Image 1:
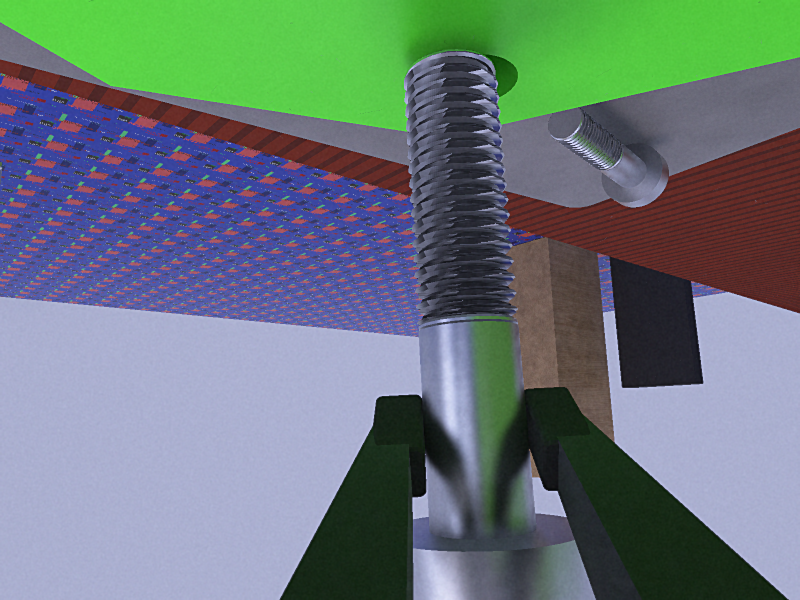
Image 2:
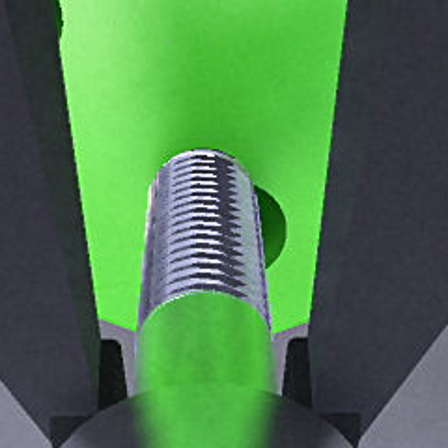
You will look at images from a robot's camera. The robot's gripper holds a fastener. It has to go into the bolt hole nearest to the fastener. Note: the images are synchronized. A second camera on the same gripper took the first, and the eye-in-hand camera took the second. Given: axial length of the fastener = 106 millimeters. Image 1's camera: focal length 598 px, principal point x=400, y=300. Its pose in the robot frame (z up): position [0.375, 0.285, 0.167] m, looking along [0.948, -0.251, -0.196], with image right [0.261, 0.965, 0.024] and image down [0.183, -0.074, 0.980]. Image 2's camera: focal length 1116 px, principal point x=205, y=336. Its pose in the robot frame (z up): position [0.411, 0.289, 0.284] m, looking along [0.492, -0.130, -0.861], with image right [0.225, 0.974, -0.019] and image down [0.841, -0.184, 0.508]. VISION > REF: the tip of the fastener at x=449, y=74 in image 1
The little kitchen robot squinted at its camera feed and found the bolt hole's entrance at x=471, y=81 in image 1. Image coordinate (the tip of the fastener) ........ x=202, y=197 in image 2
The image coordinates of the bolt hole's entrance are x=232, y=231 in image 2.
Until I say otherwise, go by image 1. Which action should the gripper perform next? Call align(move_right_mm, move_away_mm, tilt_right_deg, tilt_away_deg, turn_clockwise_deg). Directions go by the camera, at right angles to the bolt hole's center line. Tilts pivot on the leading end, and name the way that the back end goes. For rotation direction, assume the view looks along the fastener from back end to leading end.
align(4.8, 8.9, -1, 0, 0)
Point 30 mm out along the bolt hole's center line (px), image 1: x=478, y=206
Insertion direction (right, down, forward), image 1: [-0.02, -0.98, 0.20]
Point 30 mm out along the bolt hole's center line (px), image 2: x=232, y=309
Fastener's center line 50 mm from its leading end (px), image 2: x=204, y=336
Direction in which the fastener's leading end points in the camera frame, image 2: [-0.01, -0.51, 0.86]
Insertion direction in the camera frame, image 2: [0.02, -0.51, 0.86]
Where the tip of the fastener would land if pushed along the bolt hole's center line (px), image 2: x=202, y=190
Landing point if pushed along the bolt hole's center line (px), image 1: x=449, y=60
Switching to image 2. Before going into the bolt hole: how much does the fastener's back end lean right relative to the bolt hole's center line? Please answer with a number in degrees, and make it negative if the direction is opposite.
1
